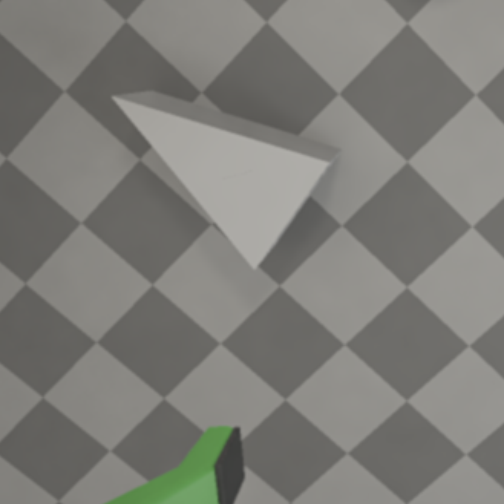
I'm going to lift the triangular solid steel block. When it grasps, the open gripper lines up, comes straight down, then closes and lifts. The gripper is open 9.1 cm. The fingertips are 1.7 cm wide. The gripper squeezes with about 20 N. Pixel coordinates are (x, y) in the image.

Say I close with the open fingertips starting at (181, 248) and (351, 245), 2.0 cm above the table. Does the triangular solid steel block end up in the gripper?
No.
